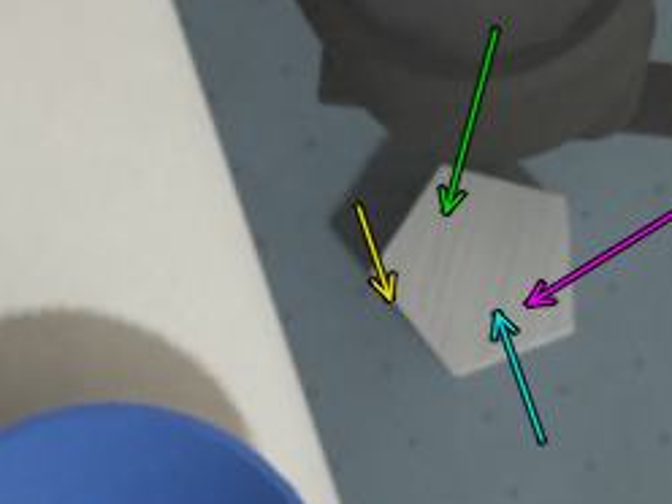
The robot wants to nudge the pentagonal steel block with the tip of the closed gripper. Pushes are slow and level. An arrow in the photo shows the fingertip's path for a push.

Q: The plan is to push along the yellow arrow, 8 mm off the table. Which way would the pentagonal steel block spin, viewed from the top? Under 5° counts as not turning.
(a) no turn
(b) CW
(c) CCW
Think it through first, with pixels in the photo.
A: The push goes from (358, 206) to (389, 298).
In the photo, it goes mostly down.
The center of mass is at (483, 272).
The push's line passes left of the center of mass.
Pushing down, left of the center of mass, turns it counterclockwise.
Answer: c
